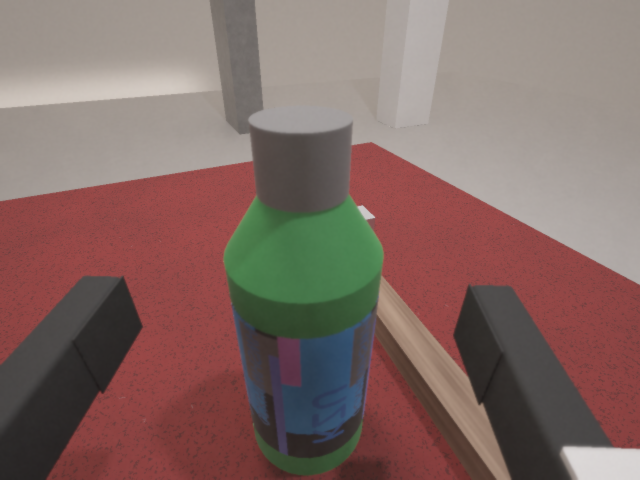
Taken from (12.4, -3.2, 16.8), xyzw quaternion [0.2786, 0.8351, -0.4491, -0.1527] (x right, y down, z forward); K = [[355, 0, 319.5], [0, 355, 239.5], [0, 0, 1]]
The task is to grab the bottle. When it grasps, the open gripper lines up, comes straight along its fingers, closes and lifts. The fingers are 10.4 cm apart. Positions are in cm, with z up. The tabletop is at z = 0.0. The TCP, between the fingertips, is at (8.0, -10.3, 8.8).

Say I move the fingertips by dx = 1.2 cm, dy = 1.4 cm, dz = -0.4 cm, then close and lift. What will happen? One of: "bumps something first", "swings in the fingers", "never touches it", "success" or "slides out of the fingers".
never touches it

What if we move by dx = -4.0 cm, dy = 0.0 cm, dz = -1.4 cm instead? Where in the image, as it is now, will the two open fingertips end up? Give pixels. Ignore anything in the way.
(249, 287) and (512, 293)

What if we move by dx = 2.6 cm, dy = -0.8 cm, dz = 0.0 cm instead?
(34, 324) and (383, 333)

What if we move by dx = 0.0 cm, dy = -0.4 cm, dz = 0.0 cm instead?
(131, 296) and (450, 304)

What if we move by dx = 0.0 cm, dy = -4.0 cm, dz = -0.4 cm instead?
(111, 254) and (371, 260)

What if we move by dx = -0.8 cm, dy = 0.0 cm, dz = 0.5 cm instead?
(155, 280) and (478, 288)

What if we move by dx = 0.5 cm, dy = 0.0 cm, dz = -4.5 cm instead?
(154, 394) and (426, 402)

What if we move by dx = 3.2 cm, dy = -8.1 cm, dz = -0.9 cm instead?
(17, 244) and (251, 249)

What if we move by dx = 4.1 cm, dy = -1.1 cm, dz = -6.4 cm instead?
(59, 454) and (331, 464)
